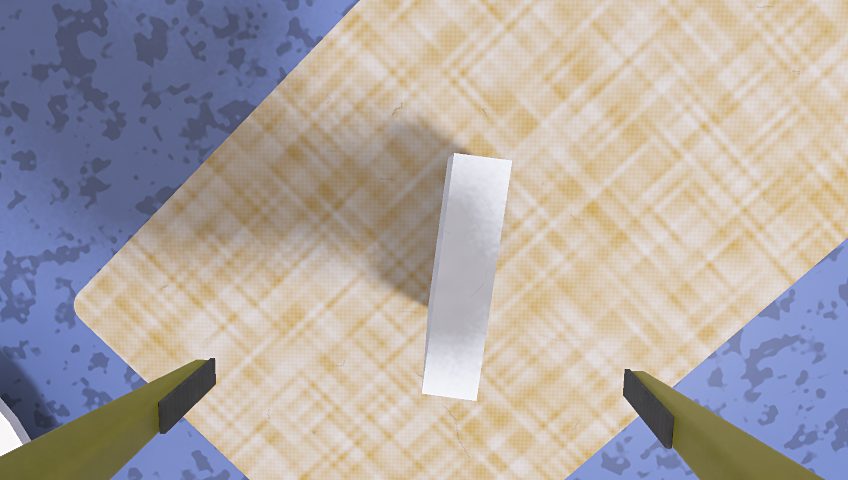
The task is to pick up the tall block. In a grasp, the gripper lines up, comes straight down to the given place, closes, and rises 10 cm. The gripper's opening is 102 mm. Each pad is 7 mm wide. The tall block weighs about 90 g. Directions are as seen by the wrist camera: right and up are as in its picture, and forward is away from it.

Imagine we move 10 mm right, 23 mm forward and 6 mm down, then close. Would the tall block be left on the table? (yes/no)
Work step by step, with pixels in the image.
Open fingertips: (278, 373) and (628, 382)
Their height above the table: 89 mm
Way in: clear.
The fingers overlap it by 5 mm from their tips.
Width at the pads: 15 mm
Once gripped, the pads press on it head-on.
Weight: about 90 g
Center of mass: (459, 253), 31 mm horizontally from the middle of where it's gripped
The pads can hold that.
Answer: no

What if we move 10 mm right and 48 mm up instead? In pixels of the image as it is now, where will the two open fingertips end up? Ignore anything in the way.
(257, 180) and (665, 188)

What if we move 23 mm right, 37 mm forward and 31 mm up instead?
(332, 246) and (655, 253)

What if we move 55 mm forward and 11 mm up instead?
(274, 303) and (566, 309)
